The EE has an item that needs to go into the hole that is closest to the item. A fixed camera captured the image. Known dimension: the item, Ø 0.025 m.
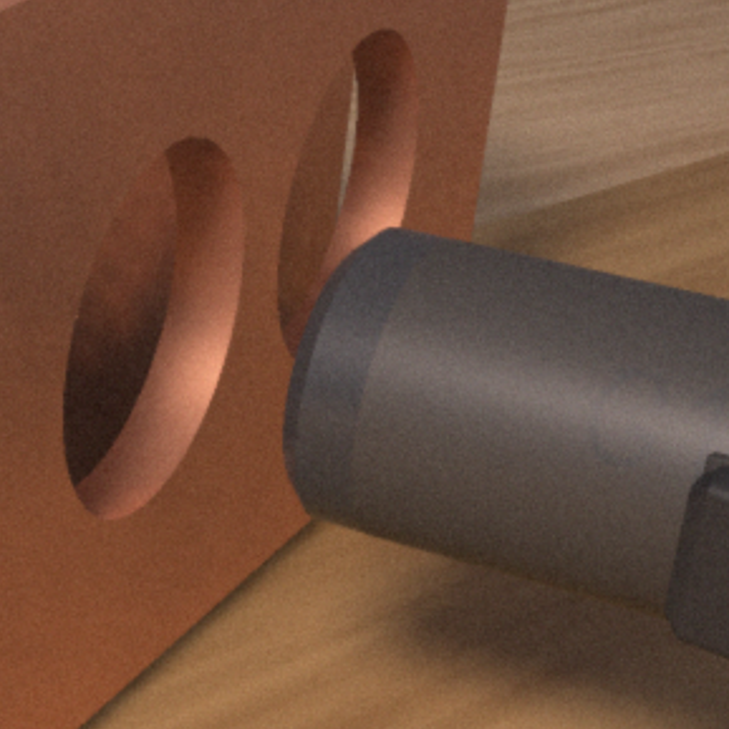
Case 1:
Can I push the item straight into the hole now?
Yes. It's lined up and straight, so guide it straight in.
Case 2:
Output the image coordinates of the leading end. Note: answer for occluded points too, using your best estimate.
(336, 369)
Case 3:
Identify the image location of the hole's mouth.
(157, 331)
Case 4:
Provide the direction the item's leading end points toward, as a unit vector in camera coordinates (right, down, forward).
[-0.84, -0.29, 0.46]
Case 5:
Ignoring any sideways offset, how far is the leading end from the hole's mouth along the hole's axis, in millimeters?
17 mm
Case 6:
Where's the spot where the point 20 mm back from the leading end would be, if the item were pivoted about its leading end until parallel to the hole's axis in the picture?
(569, 428)
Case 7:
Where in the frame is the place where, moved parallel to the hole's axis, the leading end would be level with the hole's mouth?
(153, 323)
